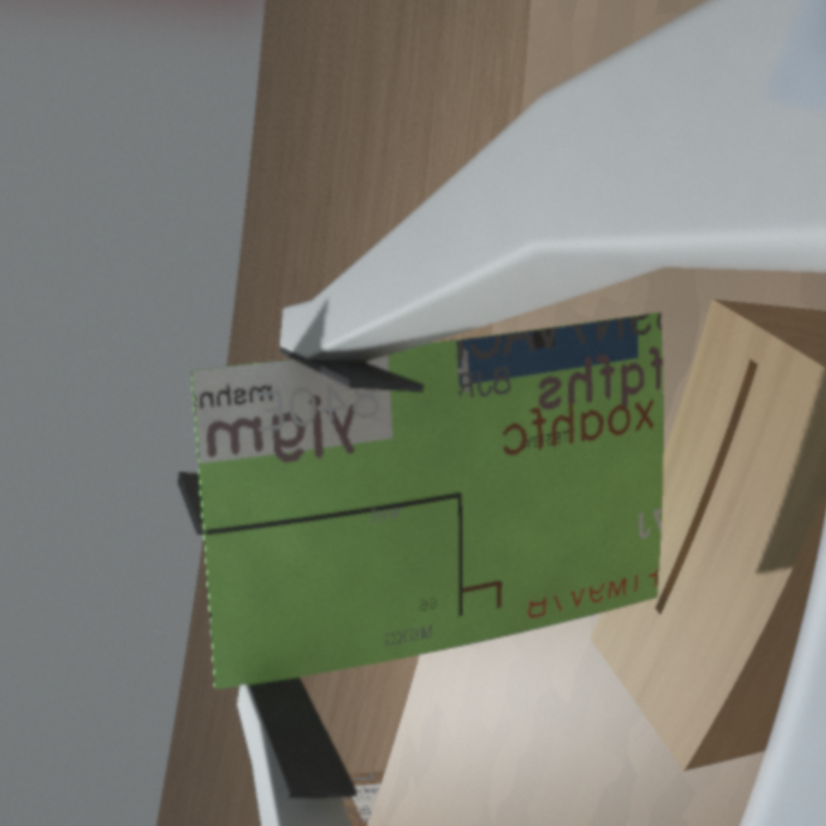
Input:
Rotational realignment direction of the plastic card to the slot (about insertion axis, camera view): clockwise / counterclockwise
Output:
clockwise
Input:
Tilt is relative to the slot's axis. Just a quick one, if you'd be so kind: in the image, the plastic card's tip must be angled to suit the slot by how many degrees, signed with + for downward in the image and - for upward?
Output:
+9°
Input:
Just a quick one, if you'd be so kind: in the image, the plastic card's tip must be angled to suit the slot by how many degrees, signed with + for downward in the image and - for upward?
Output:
+9°
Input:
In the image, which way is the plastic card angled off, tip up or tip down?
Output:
Tip up
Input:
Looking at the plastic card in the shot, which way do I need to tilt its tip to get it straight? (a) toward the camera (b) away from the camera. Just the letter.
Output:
b
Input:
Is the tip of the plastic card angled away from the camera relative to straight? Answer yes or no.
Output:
no
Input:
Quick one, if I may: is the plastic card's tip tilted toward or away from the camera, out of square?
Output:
Toward
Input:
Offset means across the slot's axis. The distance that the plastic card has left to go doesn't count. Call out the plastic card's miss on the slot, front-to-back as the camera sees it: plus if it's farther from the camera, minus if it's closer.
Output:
-3.4 mm
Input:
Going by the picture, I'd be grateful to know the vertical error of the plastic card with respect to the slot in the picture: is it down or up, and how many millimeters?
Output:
Up, 6.9 mm
